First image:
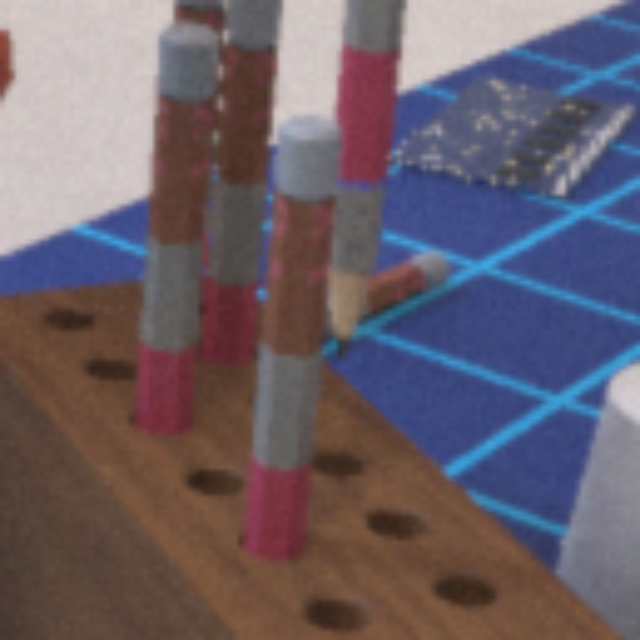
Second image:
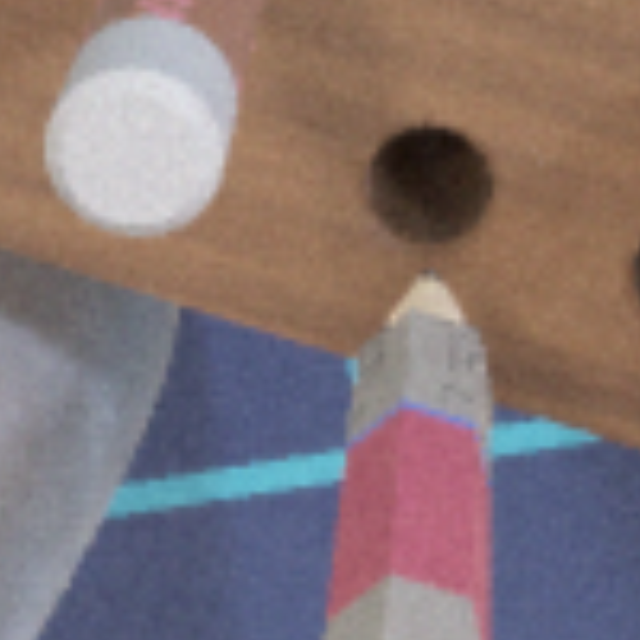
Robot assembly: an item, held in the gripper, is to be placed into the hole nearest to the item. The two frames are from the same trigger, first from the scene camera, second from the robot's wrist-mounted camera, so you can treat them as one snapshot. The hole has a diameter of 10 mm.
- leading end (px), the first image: (341, 358)
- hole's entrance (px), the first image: (337, 460)
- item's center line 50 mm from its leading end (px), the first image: (369, 69)
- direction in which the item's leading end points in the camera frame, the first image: [-0.09, 0.92, 0.38]
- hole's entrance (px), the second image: (428, 189)
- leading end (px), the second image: (430, 274)
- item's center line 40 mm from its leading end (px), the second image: (414, 530)
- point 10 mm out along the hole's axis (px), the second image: (425, 237)
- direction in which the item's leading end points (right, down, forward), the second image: [0.00, -0.42, 0.91]
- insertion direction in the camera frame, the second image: [0.00, -0.42, 0.91]
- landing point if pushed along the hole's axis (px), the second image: (436, 181)
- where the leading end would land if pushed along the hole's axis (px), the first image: (331, 460)
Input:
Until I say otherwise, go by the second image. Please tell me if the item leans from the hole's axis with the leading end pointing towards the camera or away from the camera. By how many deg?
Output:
0.0 degrees
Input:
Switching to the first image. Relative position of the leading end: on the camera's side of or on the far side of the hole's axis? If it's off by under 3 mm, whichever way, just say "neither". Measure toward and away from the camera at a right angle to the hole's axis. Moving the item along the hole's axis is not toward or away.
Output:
neither
